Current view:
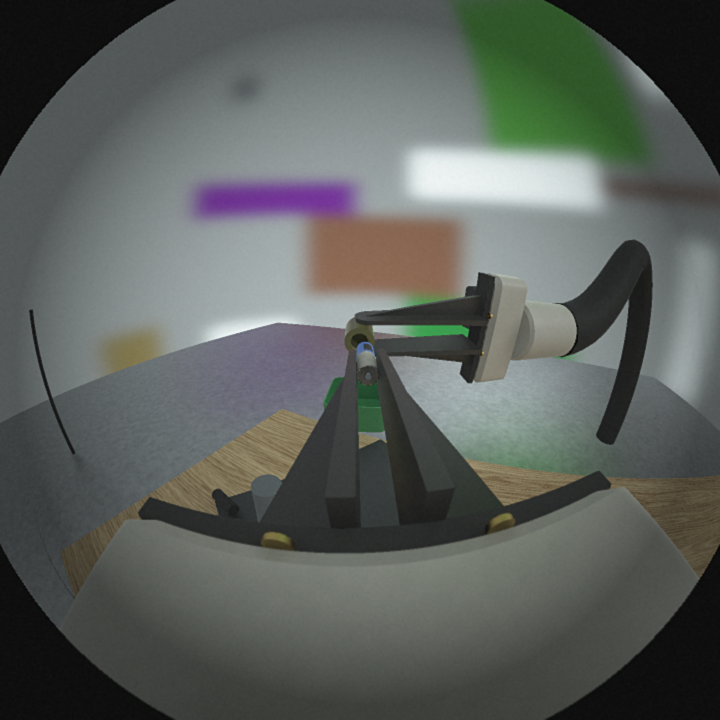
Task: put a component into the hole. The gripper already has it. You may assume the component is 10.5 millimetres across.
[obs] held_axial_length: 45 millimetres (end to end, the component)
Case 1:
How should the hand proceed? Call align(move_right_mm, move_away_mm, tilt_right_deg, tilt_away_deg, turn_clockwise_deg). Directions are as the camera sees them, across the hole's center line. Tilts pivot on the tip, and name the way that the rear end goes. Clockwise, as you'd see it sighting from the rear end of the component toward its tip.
align(-3.3, 1.3, -1, 10, 0)
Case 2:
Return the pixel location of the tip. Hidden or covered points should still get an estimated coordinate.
[364, 349]
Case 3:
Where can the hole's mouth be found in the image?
[359, 341]
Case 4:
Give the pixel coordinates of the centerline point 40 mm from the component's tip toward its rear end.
[367, 372]
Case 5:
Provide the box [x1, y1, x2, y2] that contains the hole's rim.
[350, 333, 368, 349]
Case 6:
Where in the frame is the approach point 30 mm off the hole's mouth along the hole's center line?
[360, 363]
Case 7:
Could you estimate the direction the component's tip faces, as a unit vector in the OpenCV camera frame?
[-0.02, -0.31, 0.95]
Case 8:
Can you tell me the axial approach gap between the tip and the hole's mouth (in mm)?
15 mm
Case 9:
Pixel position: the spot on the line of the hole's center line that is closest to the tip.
[359, 351]
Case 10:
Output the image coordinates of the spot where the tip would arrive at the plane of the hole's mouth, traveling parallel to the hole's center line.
[364, 339]
